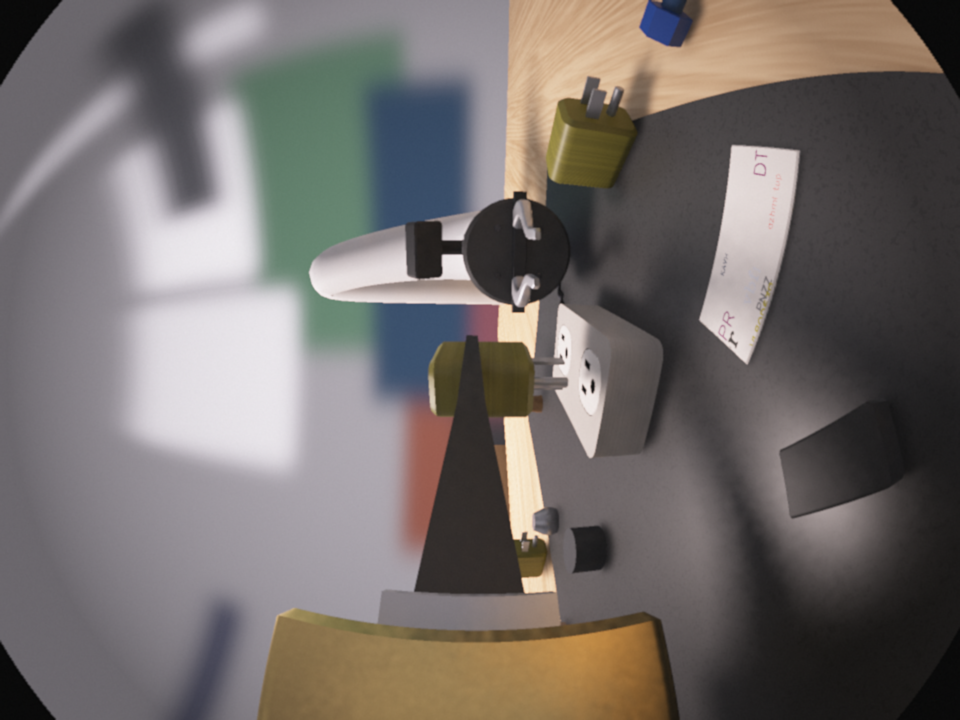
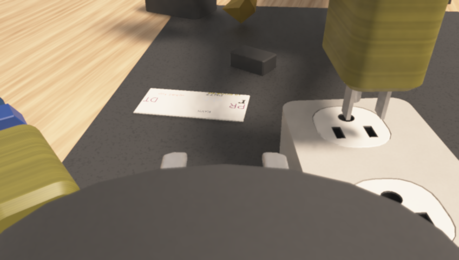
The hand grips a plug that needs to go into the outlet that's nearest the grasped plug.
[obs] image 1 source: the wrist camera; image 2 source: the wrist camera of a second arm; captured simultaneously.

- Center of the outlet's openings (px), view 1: x=588, y=381
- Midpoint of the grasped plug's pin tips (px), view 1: x=565, y=377
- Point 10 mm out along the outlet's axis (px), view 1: x=568, y=381
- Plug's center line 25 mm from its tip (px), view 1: x=512, y=377
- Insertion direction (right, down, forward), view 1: [1.00, 0.01, 0.00]
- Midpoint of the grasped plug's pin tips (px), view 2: x=358, y=108
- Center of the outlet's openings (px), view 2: x=350, y=125
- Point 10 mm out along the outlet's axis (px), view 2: x=354, y=103
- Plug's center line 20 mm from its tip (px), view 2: x=368, y=60
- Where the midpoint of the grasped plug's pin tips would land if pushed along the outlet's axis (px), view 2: x=353, y=131
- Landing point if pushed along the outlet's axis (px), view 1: x=585, y=377
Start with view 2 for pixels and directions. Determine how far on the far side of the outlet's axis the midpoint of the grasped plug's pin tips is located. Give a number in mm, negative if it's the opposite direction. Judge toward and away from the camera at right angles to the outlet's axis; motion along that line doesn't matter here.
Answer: -4.3
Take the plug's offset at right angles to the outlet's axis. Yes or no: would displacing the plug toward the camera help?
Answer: No
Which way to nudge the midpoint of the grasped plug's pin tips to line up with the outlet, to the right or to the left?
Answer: Left
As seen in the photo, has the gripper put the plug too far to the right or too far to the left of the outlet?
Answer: It has put it too far to the right.
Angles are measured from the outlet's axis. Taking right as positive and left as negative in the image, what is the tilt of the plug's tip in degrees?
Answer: -2°
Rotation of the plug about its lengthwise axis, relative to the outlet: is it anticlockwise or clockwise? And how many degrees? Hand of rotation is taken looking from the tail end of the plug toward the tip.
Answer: 0°
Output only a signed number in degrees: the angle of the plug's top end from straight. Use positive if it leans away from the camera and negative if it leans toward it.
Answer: -2
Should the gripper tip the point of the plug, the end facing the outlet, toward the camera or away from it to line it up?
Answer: Toward the camera
